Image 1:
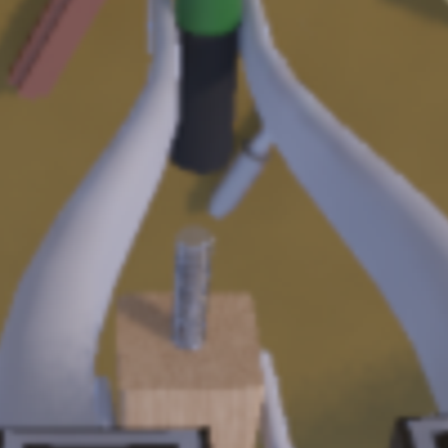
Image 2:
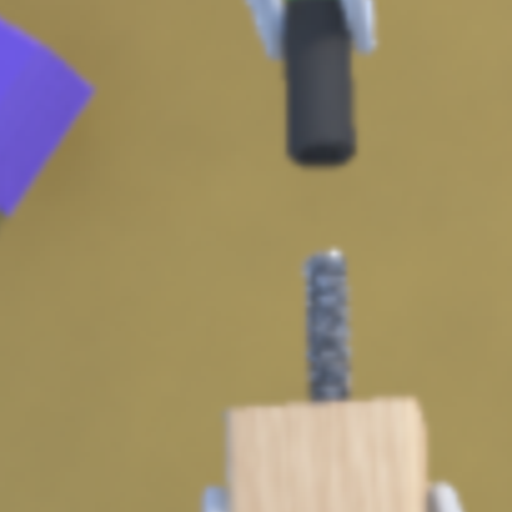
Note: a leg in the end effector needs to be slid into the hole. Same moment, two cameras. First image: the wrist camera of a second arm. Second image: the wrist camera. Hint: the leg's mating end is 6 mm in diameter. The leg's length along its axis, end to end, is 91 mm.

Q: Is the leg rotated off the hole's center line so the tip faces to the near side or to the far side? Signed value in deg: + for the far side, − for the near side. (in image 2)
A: 0
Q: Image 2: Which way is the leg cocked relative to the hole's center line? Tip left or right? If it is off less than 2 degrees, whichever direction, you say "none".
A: none
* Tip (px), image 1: (194, 236)
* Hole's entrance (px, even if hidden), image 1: (199, 157)
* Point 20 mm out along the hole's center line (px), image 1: (193, 256)
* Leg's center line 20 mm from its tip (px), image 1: (188, 326)
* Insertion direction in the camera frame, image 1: [0.00, -0.90, -0.43]
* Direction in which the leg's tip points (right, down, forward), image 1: [0.00, -0.90, -0.43]
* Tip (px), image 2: (325, 259)
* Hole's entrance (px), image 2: (321, 156)
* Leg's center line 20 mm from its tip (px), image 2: (330, 401)
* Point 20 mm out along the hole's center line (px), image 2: (326, 290)
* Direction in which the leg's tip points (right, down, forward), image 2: [-0.01, -0.98, 0.21]
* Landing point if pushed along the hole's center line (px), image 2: (321, 156)
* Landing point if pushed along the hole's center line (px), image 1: (199, 157)
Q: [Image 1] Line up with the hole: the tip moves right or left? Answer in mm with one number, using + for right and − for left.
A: 0
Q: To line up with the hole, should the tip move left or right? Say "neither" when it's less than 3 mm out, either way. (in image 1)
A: neither
